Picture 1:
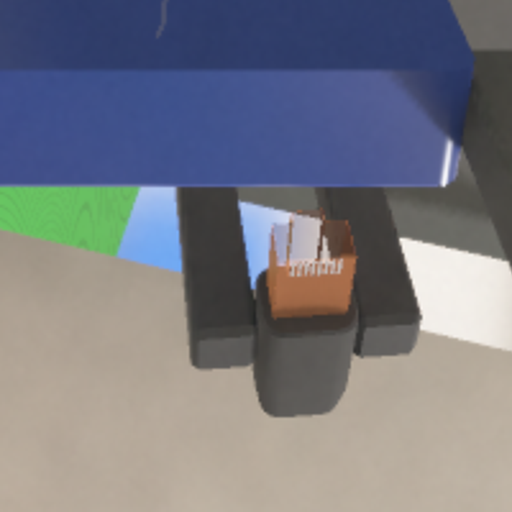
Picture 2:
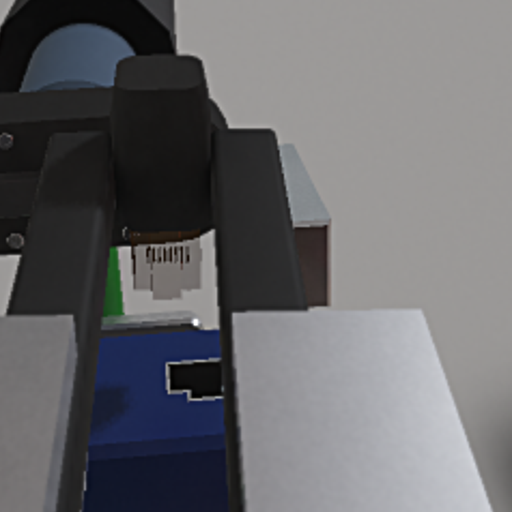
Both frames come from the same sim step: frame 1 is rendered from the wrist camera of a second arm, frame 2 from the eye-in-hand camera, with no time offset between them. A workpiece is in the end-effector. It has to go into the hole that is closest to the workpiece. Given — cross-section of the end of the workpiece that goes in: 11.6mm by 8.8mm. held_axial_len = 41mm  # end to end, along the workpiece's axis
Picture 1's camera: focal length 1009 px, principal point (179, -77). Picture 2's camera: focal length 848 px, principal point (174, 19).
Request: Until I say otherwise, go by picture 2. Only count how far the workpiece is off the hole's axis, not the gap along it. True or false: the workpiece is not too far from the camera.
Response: False
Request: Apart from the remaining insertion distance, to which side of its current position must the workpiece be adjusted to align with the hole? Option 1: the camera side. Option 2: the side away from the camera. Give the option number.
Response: 1
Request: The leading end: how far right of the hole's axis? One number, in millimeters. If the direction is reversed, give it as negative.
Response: -5.4
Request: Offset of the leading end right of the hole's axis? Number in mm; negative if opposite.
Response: -5.4
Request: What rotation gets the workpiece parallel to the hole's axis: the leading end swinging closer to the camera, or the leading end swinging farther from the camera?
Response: closer
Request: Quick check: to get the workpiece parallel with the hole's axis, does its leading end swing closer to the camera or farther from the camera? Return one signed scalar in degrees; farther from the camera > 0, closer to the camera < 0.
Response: -10
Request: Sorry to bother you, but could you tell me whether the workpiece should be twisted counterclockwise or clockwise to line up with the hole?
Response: Counterclockwise
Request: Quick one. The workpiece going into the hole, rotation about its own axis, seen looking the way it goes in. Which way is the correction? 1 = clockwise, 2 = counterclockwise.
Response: 2
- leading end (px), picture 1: (313, 239)
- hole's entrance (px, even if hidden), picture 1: (350, 128)
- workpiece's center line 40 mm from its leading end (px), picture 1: (296, 380)
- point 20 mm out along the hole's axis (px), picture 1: (340, 230)
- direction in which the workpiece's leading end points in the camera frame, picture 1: [-0.01, -0.80, -0.60]
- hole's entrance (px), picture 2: (203, 375)
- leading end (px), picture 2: (167, 277)
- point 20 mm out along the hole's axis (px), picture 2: (199, 273)
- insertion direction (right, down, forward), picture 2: [0.05, 0.96, 0.27]
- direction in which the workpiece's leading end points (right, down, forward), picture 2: [0.03, 0.90, 0.43]
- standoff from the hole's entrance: 16.0 mm
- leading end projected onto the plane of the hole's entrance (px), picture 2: (172, 355)
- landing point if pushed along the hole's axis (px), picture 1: (320, 154)
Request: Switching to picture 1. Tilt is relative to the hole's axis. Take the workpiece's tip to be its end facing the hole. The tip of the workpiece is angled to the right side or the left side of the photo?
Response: It is angled to the right side.
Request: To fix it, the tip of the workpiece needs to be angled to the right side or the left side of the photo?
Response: It needs to be angled to the left side.
